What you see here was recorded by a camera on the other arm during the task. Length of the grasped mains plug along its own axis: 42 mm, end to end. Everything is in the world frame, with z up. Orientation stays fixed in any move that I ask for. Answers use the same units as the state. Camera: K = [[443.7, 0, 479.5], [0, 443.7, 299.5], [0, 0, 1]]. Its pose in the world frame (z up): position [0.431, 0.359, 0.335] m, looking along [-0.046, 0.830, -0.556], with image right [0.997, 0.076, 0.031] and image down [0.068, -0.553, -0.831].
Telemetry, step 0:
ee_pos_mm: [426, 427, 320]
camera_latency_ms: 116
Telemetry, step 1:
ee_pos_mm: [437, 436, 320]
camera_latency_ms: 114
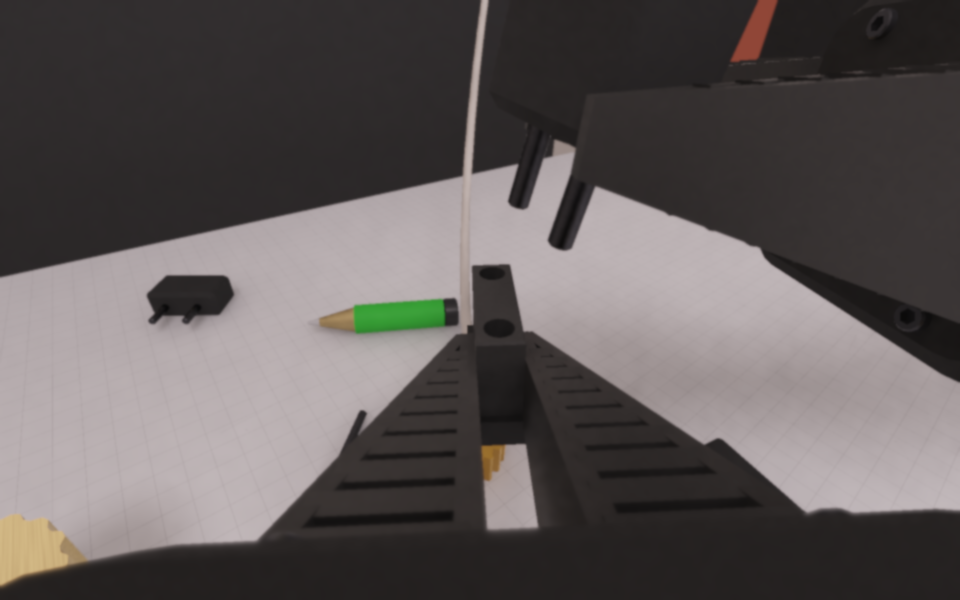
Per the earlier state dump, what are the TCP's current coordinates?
[437, 436, 320]
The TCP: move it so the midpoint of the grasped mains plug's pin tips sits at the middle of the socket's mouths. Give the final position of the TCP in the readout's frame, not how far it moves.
[430, 431, 307]
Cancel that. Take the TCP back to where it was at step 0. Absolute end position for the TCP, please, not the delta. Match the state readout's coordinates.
[426, 427, 320]
